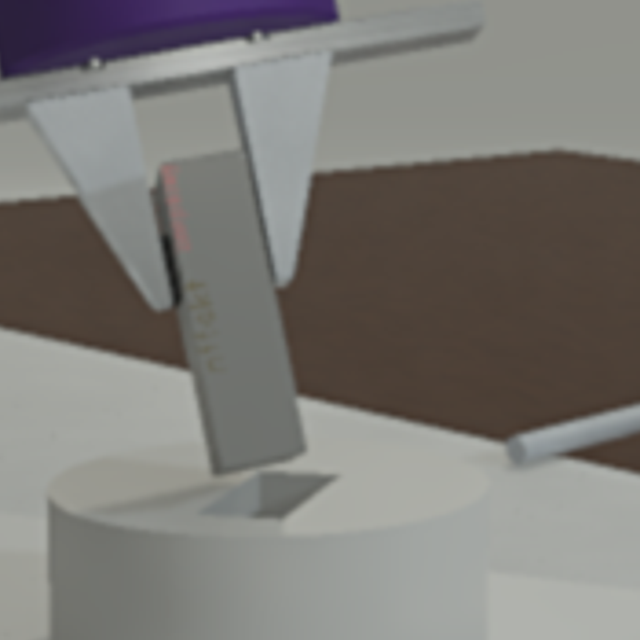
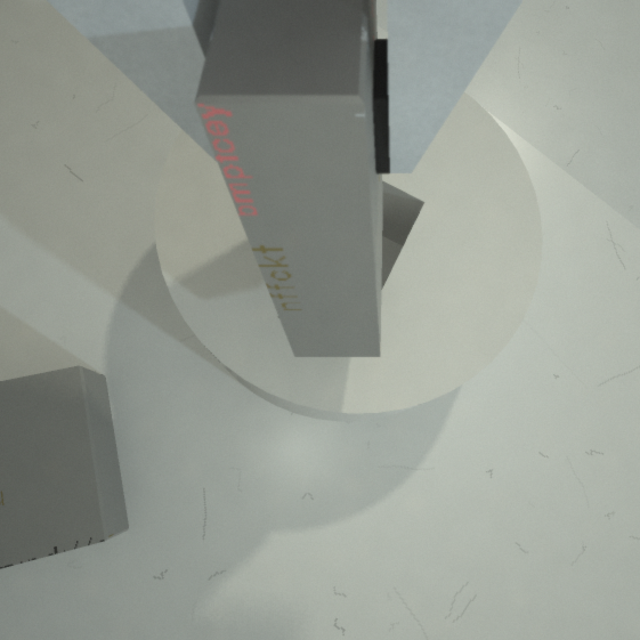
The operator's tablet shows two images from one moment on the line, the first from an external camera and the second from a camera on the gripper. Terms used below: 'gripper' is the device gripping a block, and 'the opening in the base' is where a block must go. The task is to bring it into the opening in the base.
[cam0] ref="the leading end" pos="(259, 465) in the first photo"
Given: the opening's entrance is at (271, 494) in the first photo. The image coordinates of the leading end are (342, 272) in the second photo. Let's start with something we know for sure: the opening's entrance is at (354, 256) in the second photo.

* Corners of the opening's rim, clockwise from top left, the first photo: (195, 514), (260, 470), (342, 474), (282, 519)
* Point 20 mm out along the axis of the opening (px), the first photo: (270, 400)
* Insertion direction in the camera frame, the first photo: [-0.03, 0.98, 0.18]
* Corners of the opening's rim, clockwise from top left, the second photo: (357, 168), (424, 202), (350, 353), (277, 317)
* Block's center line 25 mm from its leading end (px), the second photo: (330, 195)
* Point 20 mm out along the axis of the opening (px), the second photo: (364, 223)
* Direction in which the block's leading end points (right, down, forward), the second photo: [0.00, 0.46, 0.89]
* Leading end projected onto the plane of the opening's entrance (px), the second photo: (340, 283)
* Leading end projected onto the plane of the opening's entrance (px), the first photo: (259, 502)
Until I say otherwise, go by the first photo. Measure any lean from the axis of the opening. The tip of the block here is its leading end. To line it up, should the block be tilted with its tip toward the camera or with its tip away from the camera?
Tilt it 14° with its tip away from the camera.
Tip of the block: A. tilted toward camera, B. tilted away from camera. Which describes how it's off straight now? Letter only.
A
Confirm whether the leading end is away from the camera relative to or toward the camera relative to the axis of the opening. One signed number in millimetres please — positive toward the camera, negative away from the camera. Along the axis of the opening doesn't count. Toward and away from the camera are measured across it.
7.0
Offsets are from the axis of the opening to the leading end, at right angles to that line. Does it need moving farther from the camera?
Yes.
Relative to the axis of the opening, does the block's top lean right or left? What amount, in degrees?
Left, 11°
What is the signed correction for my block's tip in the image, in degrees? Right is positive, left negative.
-11°
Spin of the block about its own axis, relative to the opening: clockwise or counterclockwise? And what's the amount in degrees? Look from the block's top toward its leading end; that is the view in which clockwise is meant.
Counterclockwise, 23°
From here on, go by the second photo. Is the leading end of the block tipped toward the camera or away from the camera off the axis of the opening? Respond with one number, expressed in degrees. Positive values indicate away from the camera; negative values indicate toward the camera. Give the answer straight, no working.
-13
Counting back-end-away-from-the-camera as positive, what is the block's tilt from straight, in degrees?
13 degrees
